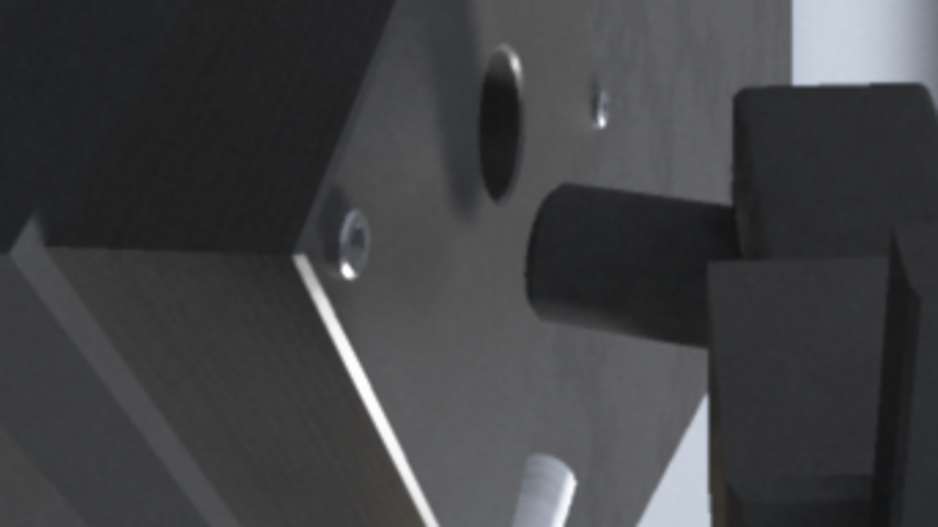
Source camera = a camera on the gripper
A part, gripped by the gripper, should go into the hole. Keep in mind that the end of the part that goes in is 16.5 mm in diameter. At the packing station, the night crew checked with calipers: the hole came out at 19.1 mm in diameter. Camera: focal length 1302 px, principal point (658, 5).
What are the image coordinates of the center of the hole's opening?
(503, 124)

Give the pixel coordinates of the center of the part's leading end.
(544, 249)

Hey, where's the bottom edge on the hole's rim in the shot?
(500, 200)

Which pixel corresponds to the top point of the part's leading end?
(552, 192)

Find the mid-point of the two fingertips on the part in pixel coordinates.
(822, 243)

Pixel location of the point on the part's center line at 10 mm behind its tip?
(625, 262)

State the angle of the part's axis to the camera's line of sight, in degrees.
72

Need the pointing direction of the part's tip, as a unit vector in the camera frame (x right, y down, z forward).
[-0.97, -0.10, 0.24]

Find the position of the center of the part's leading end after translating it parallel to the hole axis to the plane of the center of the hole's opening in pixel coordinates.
(481, 247)

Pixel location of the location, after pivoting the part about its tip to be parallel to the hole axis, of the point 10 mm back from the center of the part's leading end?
(627, 252)

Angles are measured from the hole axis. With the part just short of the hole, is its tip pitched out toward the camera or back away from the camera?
Back away from the camera

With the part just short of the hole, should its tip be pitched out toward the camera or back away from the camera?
Out toward the camera

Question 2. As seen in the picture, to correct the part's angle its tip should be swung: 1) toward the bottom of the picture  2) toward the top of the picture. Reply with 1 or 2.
1

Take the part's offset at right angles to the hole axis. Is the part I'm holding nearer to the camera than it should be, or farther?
It's nearer than it should be.

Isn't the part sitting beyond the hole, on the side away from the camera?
No
